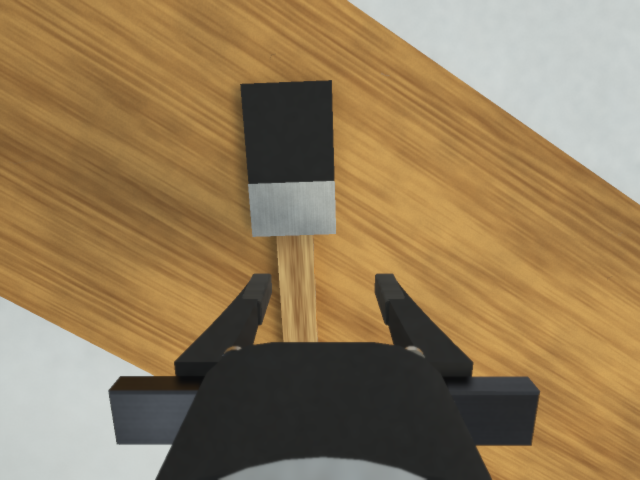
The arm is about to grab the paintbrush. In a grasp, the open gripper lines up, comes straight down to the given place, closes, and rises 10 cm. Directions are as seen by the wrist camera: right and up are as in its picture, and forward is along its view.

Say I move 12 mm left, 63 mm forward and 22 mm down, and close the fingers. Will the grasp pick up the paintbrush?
Yes
